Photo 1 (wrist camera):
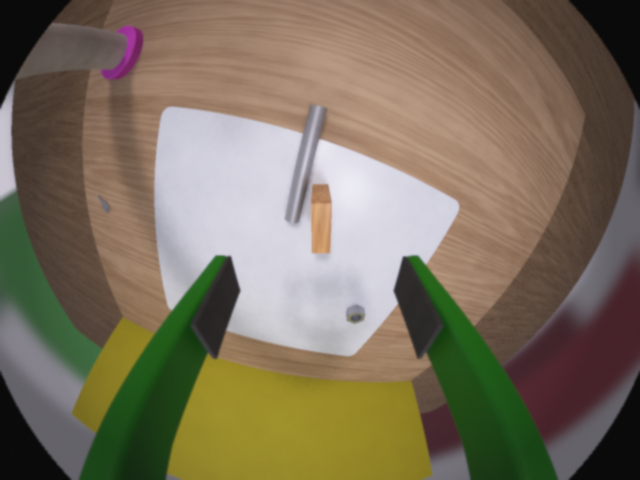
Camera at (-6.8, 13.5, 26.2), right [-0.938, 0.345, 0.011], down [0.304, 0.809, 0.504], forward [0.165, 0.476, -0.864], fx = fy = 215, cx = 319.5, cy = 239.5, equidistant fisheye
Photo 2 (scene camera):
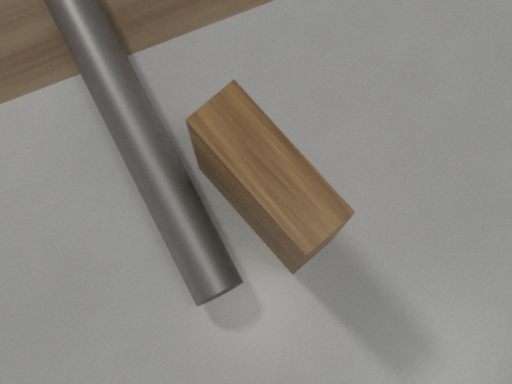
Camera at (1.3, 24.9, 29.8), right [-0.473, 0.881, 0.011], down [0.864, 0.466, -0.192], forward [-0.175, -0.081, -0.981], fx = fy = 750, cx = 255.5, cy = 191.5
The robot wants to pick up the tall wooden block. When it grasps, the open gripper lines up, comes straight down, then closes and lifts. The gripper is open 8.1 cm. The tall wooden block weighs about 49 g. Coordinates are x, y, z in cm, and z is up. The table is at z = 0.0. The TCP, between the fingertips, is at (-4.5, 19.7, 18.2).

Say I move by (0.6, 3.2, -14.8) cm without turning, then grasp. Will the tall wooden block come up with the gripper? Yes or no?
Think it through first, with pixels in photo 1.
Open fingertips: (286, 214) and (356, 214)
Their height above the table: 3.4 cm
Way in: clear.
The fingers overlap it by 3.5 cm from their tips.
Width at the pads: 1.9 cm
Once gripped, the pads press on it head-on.
Weight: about 49 g
Center of mass: (320, 215), 0.2 cm horizontally from the middle of where it's gripped
The pads can hold that.
Answer: Yes

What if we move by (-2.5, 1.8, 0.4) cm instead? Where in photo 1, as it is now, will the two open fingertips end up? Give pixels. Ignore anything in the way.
(295, 292) and (443, 286)

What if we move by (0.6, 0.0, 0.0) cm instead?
(228, 276) and (386, 277)

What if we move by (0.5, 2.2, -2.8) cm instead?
(259, 273) and (382, 273)

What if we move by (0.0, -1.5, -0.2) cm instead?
(221, 248) and (391, 248)
